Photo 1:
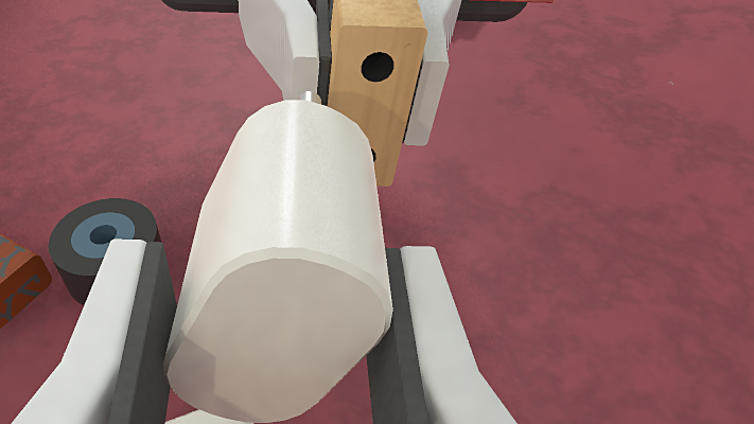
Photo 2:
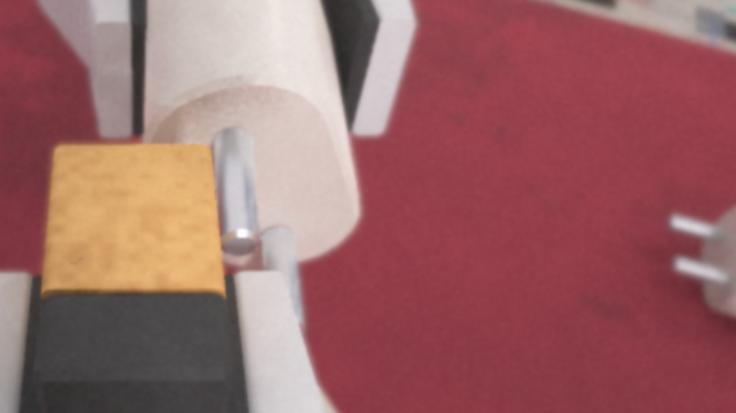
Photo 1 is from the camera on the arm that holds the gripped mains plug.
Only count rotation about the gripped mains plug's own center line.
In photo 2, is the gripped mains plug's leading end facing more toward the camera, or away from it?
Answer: toward
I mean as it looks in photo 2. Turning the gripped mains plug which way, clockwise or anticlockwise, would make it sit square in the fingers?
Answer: clockwise
